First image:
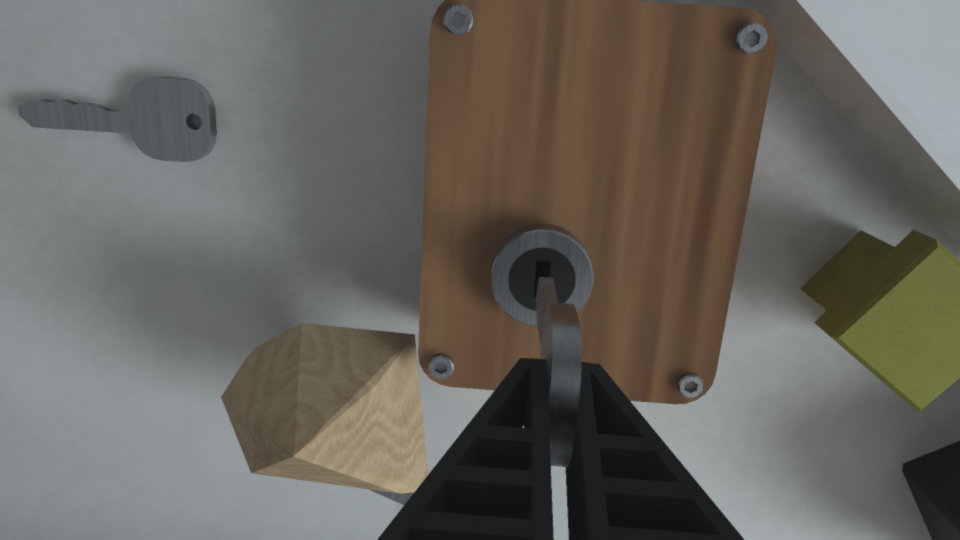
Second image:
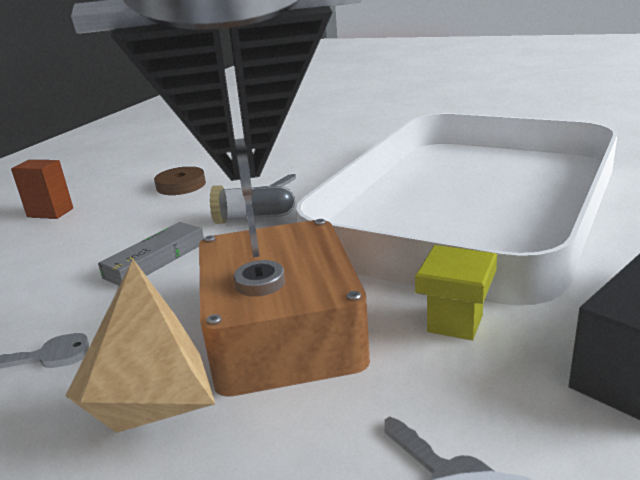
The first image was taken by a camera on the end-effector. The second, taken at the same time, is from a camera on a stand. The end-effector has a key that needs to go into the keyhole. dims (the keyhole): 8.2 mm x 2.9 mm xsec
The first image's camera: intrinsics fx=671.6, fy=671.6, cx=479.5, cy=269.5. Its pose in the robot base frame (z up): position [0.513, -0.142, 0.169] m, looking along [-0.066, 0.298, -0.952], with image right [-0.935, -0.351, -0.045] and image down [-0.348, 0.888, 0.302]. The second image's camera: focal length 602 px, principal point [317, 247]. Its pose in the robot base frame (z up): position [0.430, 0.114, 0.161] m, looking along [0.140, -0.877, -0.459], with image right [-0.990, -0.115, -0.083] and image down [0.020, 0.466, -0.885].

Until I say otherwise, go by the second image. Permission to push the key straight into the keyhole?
Yes. It's lined up and straight, so slide it straight in.
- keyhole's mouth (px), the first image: [541, 279]
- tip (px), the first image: [543, 292]
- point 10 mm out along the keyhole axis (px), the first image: [544, 296]
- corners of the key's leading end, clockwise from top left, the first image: [537, 285], [550, 286], [549, 298], [536, 297]
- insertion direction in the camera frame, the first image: [0.05, -0.30, 0.95]
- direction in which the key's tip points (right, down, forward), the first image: [0.04, -0.29, 0.96]
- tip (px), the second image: [256, 255]
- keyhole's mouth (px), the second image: [258, 271]
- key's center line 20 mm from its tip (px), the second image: [249, 211]
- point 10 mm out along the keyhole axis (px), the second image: [255, 251]
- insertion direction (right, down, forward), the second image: [0.08, 0.88, 0.46]
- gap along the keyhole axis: 7.8 mm
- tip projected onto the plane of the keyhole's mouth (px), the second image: [258, 271]
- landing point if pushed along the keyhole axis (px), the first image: [541, 279]
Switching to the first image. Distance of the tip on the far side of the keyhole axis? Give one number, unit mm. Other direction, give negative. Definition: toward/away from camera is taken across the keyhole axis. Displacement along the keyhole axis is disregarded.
-0.1
